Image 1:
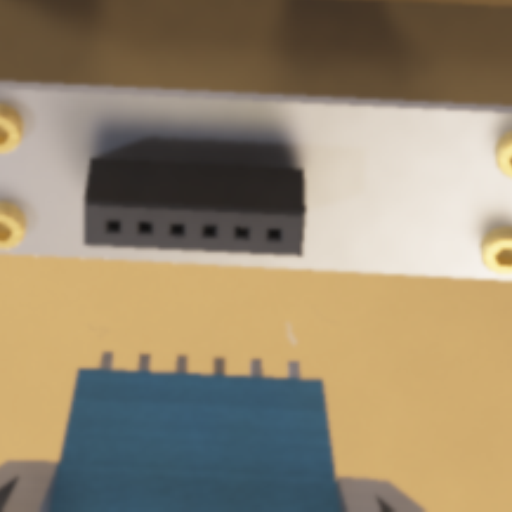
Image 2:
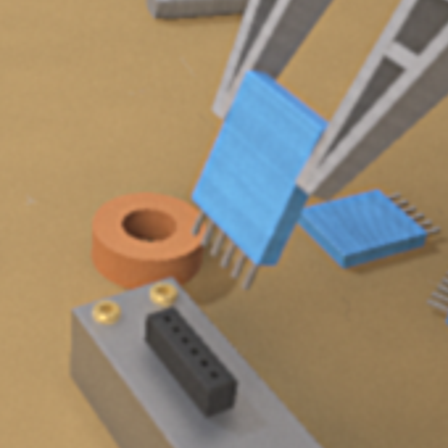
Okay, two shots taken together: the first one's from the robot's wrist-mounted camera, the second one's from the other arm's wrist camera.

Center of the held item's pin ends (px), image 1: [200, 361]
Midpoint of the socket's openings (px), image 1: [193, 231]
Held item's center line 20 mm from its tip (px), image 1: [196, 482]
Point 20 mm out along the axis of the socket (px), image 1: [185, 377]
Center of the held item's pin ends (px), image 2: [218, 260]
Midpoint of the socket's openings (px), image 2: [190, 345]
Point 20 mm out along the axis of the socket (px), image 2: [199, 264]
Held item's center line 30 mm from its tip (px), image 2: [284, 116]
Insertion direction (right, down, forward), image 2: [-0.06, 0.83, 0.56]
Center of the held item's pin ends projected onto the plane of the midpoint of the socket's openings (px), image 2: [208, 345]
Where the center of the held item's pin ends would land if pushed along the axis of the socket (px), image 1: [207, 209]
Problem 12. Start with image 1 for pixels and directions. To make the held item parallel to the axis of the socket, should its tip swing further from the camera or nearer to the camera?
Nearer
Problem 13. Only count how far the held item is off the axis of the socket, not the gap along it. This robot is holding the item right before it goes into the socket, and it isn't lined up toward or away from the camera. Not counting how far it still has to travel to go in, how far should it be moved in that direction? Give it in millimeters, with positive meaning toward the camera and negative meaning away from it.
-3.2 mm
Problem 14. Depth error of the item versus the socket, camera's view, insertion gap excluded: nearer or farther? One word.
nearer
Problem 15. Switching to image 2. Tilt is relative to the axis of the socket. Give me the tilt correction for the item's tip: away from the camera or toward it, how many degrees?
Away from the camera, 12°
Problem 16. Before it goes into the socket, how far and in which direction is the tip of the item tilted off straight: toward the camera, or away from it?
12° toward the camera
